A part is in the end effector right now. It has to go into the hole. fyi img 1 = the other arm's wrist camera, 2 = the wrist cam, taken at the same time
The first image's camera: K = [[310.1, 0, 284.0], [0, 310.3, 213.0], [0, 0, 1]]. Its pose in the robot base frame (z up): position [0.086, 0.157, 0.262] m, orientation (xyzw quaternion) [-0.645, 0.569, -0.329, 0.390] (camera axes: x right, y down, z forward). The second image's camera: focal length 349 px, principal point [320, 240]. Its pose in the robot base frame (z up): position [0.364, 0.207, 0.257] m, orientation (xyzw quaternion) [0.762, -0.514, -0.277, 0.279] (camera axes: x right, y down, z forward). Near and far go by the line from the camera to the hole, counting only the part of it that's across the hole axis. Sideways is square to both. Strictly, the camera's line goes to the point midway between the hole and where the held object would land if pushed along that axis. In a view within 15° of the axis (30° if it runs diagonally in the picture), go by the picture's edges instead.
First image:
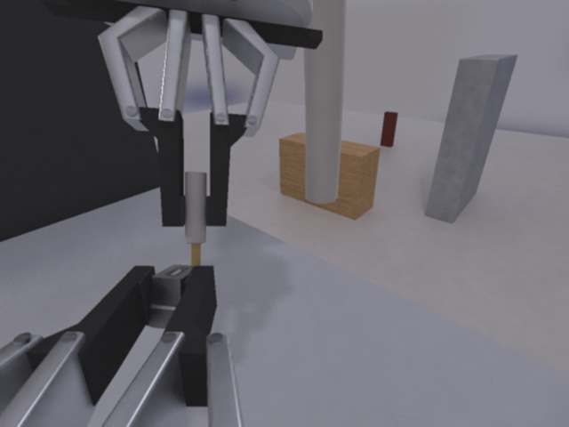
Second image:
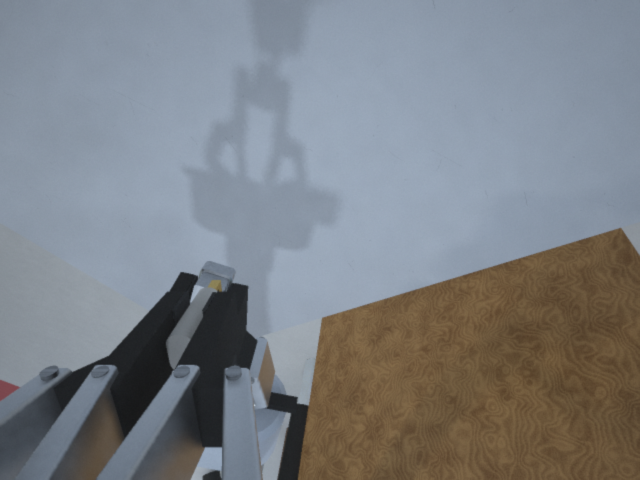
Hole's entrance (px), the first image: [177, 271]
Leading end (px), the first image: [196, 264]
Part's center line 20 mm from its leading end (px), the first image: [196, 226]
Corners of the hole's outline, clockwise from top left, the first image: [165, 274], [178, 267], [188, 268], [176, 275]
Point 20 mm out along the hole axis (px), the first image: [177, 230]
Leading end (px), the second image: [217, 290]
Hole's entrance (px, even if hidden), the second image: [204, 306]
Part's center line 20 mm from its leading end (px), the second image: [205, 313]
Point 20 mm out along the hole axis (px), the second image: [190, 331]
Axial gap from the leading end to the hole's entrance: 0.6 mm
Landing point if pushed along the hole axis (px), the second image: [218, 289]
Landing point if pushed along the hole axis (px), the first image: [196, 265]
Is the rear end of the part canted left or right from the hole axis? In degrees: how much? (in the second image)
2° left
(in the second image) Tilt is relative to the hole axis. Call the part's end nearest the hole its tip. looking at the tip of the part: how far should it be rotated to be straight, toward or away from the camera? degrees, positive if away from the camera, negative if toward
-2°
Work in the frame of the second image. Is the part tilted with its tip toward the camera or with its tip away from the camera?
It's tilted 2° with its tip away from the camera.
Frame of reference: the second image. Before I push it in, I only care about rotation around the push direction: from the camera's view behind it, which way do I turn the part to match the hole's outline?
Clockwise
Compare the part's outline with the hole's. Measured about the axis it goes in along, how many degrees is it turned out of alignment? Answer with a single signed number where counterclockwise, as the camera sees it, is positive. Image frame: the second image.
+21 degrees
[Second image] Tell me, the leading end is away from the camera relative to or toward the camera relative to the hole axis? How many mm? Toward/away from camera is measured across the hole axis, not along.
12.5 mm toward
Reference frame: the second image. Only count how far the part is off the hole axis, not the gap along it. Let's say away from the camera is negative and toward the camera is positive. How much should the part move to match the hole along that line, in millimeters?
-12.5 mm
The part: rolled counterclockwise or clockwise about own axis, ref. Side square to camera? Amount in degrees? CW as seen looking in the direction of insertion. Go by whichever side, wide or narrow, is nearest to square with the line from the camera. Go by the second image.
31° counterclockwise
